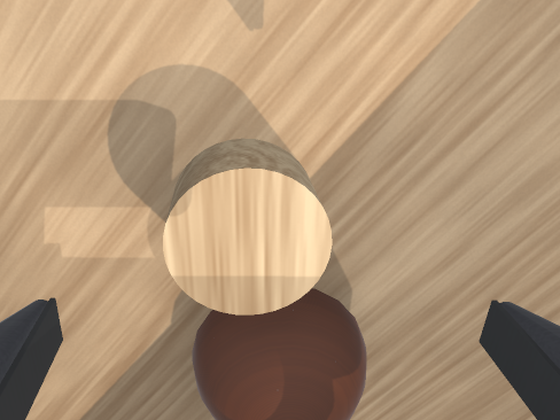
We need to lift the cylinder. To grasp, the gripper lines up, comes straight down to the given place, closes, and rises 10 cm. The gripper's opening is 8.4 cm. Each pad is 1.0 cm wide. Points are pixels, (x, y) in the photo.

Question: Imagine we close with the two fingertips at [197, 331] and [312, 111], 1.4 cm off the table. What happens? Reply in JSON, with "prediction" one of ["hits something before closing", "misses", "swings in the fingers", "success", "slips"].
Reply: {"prediction": "success"}
